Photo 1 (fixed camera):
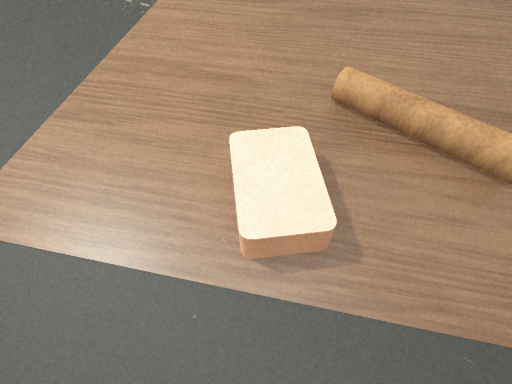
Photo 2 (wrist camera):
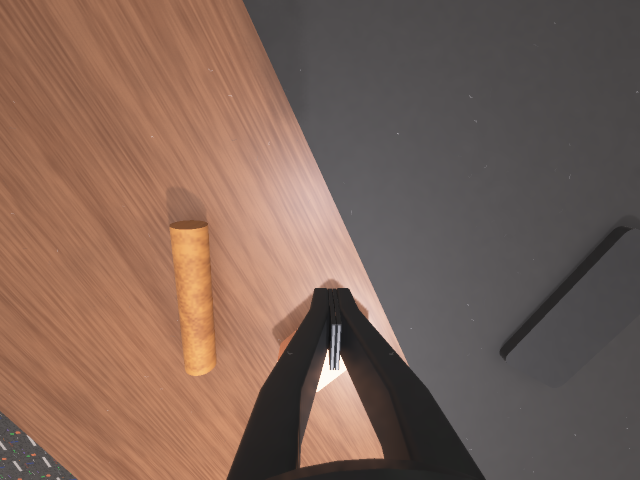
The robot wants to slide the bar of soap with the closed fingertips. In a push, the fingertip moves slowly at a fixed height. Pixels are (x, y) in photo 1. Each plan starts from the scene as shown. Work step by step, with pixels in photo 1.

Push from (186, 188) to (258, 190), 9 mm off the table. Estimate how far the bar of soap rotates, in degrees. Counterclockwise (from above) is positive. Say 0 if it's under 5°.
Center of mass: (276, 187)
Looking along the push, its line passes 1 mm right of the center of mass.
That leaves almost no lever to turn it.
Answer: 0

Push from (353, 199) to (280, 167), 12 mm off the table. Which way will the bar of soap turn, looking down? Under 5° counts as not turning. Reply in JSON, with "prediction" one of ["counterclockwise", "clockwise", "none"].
Center of mass: (276, 187)
Looking along the push, its line passes 16 mm right of the center of mass.
Pushing on the right turns it counterclockwise.
Answer: {"prediction": "counterclockwise"}

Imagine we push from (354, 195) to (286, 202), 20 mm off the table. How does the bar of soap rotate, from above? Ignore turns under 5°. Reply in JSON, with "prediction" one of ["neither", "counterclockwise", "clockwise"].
Center of mass: (276, 187)
Looking along the push, its line passes 17 mm left of the center of mass.
Pushing on the left turns it clockwise.
Answer: {"prediction": "clockwise"}
